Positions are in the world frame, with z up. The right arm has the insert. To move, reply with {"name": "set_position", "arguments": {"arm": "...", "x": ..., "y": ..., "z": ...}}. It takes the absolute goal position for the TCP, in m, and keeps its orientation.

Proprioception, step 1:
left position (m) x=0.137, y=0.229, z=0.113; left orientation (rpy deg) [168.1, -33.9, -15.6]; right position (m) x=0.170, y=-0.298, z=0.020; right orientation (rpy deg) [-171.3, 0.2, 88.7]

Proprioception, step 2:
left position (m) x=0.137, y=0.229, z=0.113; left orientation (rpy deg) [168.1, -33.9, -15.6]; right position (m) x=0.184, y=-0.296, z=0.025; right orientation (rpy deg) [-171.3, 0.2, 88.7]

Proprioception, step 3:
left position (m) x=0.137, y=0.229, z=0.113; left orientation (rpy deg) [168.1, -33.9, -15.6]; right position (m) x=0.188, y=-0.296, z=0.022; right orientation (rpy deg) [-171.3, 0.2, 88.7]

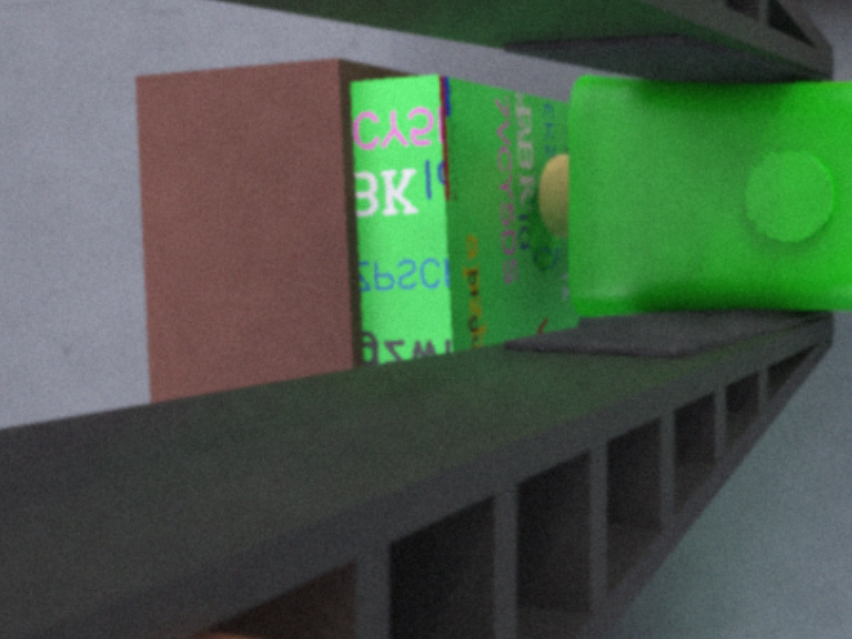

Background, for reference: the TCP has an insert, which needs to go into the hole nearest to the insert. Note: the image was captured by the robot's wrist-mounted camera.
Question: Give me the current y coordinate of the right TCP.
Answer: -0.296 m
